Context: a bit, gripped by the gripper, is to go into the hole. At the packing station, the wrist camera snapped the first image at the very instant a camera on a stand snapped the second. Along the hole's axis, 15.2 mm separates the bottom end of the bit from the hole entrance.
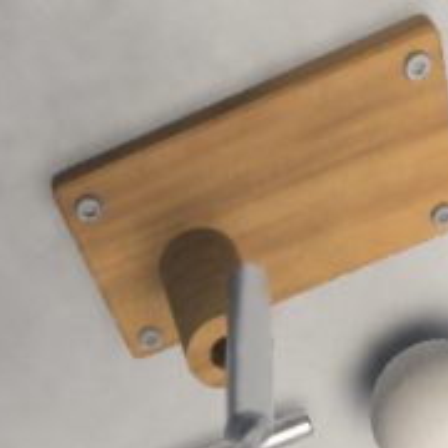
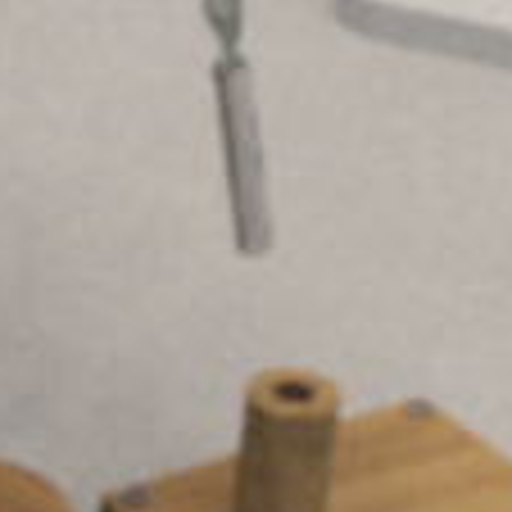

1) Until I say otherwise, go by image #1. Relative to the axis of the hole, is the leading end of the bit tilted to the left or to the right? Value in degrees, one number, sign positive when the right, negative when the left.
12

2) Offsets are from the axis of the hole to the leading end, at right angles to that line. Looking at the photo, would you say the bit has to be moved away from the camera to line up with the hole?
Yes

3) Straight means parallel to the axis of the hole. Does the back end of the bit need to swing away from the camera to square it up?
Yes

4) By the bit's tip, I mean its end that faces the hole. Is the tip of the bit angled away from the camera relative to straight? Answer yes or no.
yes
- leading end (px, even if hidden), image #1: (249, 281)
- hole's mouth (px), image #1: (230, 352)
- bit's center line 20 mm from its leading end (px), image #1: (249, 355)
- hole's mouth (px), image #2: (293, 392)
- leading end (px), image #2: (254, 248)
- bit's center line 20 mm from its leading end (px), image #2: (241, 153)
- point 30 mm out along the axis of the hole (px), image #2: (312, 241)
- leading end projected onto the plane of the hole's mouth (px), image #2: (246, 322)
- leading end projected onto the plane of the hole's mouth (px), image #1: (229, 231)

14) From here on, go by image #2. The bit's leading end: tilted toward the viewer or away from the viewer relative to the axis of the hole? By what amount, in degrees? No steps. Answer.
away, 5 degrees
